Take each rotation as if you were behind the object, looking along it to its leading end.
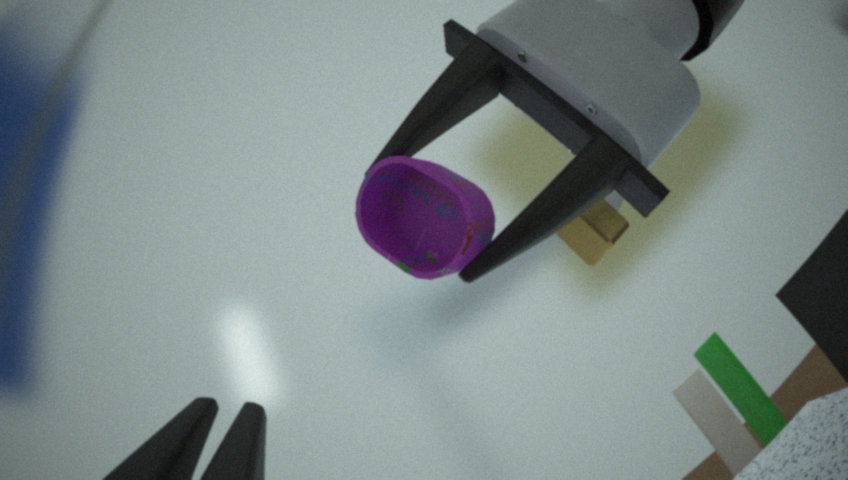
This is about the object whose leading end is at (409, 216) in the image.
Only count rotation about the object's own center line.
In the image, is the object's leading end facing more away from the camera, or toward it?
toward

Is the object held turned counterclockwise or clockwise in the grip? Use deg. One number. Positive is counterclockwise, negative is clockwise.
-13
